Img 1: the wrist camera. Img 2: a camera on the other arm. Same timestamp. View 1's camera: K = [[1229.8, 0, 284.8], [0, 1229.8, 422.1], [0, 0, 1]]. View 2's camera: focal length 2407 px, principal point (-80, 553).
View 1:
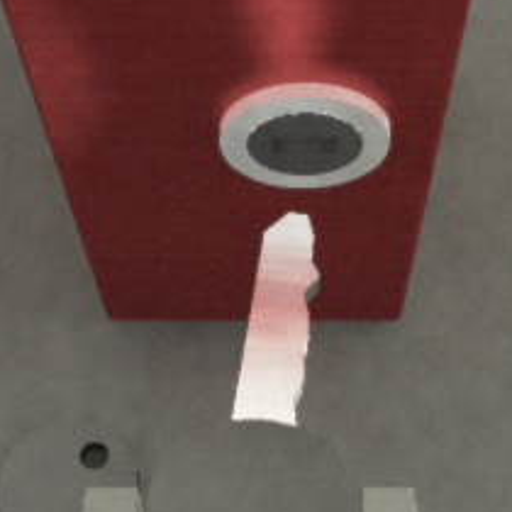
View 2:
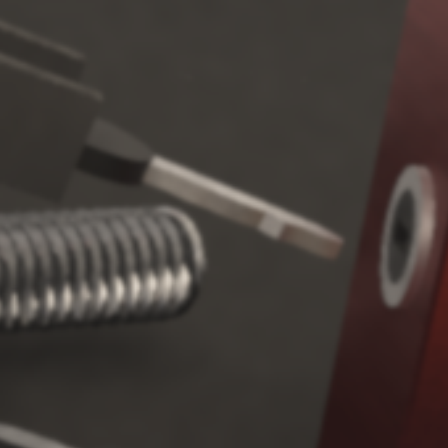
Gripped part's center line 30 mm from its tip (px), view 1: (261, 462)

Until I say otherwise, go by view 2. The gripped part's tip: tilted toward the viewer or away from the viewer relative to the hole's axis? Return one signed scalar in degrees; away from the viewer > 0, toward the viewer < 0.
-3

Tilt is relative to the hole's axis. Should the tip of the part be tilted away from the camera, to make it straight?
Yes
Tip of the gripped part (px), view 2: (337, 249)
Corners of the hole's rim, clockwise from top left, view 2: (398, 217), (409, 232), (404, 255), (393, 240)
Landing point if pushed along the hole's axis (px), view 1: (297, 159)
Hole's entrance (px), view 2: (401, 236)
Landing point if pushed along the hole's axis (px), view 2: (395, 256)

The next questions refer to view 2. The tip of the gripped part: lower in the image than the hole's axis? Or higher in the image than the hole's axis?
Lower

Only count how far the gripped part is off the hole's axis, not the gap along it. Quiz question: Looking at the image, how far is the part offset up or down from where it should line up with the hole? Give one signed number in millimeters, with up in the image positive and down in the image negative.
-2.6 mm
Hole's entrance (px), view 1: (304, 145)

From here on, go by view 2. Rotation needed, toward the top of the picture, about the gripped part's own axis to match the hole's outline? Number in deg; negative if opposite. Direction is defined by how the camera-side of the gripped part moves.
0

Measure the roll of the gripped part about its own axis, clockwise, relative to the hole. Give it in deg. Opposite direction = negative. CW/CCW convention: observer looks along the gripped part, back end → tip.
0

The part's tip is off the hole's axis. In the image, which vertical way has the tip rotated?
Down

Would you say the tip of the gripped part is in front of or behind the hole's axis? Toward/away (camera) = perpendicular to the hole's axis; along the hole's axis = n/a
Behind
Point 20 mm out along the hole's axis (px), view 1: (305, 319)
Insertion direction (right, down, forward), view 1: [0.00, -0.94, 0.33]
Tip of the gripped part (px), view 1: (297, 222)
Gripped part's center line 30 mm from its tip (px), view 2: (122, 157)
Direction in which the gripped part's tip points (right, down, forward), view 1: [0.12, -0.82, 0.55]
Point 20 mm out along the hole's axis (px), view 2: (247, 217)

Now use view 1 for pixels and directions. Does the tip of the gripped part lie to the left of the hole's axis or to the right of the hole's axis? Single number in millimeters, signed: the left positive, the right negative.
0.8

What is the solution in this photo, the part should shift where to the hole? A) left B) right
B

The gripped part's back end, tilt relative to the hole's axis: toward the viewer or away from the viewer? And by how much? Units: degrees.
Toward, 15°

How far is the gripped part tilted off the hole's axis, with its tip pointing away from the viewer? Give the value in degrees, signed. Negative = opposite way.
15
